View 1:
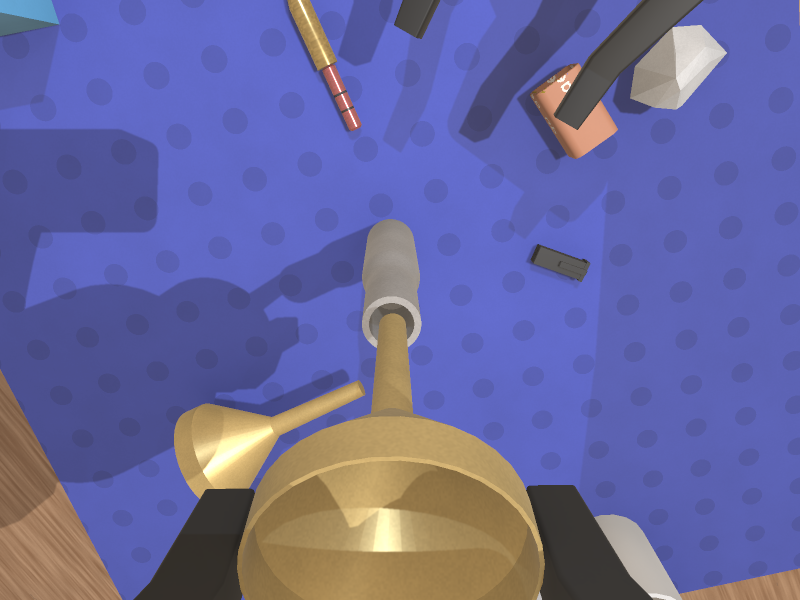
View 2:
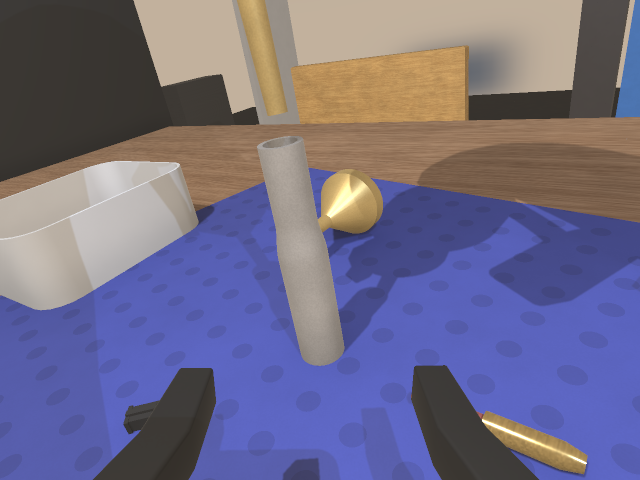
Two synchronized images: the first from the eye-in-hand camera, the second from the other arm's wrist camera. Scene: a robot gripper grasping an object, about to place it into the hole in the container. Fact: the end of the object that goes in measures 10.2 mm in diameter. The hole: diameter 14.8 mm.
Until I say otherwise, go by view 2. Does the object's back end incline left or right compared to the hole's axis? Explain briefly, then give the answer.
Leading end at [277, 113]
30 mm back along its center line: [257, 29]
If it were straight, that would be at [260, 28]
The difference has a component of 2.9 px left
At about 2.77 px/mm, that's 2.9 / 2.77 = 1.0 mm
Its back end leans asin(1.0 / 30) = 2° that way, so its leading end points right
=> left

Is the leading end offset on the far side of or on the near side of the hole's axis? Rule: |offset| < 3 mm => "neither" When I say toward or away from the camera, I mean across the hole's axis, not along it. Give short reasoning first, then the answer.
View 2: leading end at [277, 113], hole at [280, 142]
View 1: leading end at [392, 325], hole at [391, 324]
Let g be the gap along the axis, d the offset away from view 2's camera, and s the offset to the right in view 2
s ≈ 1.4 mm
In view 2 it looks 10.9 mm out along the axis: 0.98 g + 0.22 d = 10.9
In view 1 it looks 0.3 mm out along the axis: 0.36 g + 0.86 d - 0.35 s = 0.3
Solving: g = 12.0 mm, d = -4.1 mm
=> near side

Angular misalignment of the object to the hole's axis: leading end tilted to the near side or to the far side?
near side
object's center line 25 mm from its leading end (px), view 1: [392, 369]
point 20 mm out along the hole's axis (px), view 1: [392, 349]
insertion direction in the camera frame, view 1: [-0.02, -0.33, 0.94]
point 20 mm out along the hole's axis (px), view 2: [269, 92]
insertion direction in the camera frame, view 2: [0.16, 0.88, 0.45]
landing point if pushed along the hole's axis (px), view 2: [283, 144]
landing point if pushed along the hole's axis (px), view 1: [392, 311]
